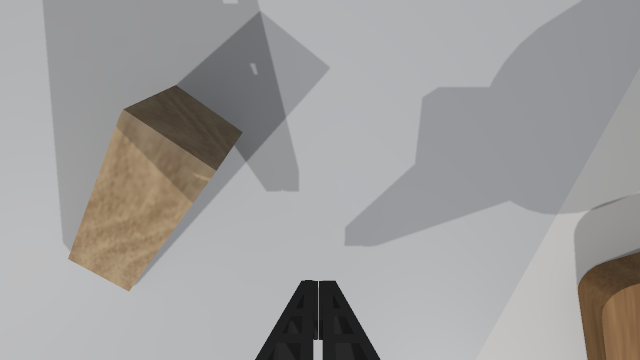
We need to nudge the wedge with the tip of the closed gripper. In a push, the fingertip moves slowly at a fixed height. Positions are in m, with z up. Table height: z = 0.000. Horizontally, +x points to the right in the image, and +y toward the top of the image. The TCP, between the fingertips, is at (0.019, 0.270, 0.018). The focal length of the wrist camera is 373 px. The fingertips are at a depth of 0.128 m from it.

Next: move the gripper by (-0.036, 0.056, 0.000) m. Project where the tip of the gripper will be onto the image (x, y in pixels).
(192, 131)

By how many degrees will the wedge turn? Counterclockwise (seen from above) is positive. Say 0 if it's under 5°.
29
